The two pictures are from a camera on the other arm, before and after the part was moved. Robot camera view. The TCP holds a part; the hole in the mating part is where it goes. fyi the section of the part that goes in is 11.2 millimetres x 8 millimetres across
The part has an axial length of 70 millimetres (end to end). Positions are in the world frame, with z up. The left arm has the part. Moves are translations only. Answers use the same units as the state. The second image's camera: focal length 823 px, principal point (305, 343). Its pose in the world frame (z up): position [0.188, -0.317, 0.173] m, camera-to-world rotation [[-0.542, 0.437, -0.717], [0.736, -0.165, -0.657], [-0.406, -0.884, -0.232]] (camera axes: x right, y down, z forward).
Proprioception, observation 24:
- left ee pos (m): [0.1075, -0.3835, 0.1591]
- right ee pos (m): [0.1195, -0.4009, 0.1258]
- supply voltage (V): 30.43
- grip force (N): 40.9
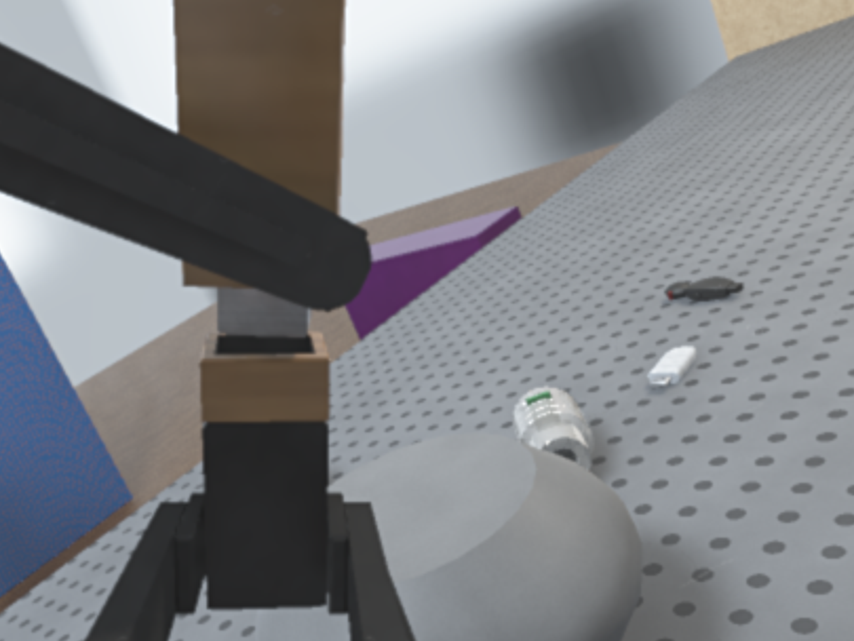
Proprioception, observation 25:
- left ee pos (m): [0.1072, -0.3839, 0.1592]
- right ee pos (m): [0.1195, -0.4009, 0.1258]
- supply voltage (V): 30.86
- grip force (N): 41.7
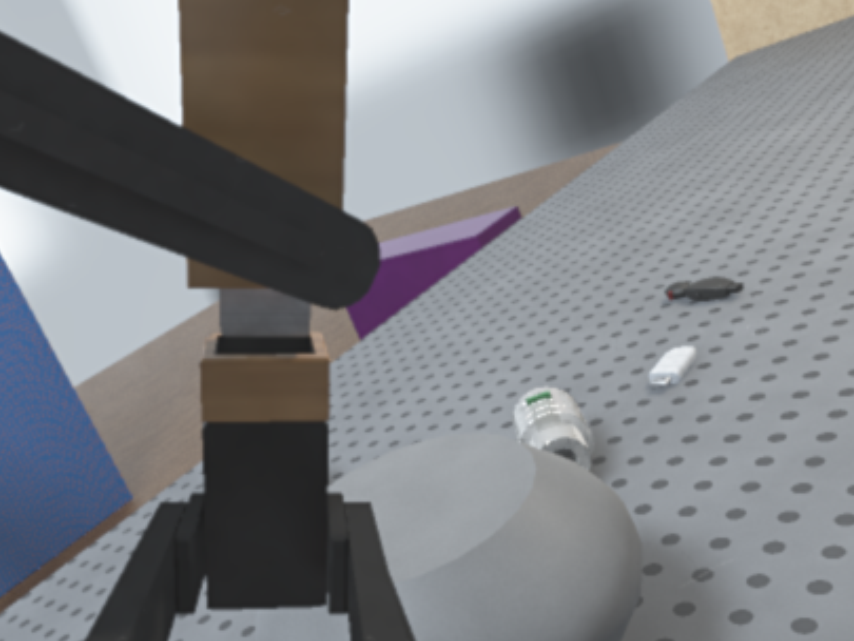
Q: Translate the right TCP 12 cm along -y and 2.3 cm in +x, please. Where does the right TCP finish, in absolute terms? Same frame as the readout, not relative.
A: [0.1425, -0.5209, 0.1258]
